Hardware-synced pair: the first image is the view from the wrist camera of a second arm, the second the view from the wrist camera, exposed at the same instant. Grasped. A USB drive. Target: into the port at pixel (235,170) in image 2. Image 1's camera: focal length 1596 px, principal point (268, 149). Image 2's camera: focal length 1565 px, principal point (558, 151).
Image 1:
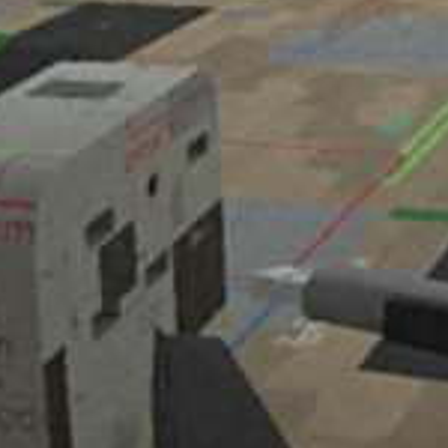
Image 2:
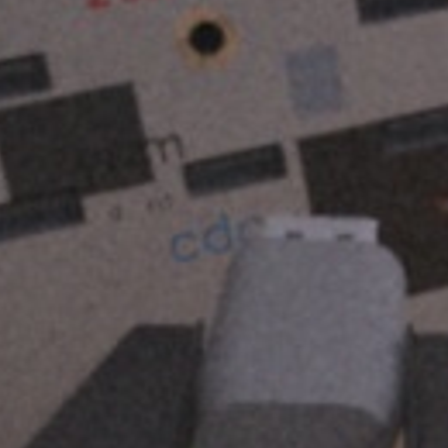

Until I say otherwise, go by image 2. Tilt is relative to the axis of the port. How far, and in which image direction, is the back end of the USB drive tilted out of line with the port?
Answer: 12° to the left
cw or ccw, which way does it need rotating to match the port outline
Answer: ccw
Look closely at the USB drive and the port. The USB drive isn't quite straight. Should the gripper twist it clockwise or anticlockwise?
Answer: anticlockwise
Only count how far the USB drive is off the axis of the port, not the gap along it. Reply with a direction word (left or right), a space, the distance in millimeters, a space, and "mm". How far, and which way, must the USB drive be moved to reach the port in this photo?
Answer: left 6.0 mm
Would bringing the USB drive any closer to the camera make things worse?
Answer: No
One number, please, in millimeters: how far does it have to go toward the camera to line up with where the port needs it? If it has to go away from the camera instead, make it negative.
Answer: +4.4 mm
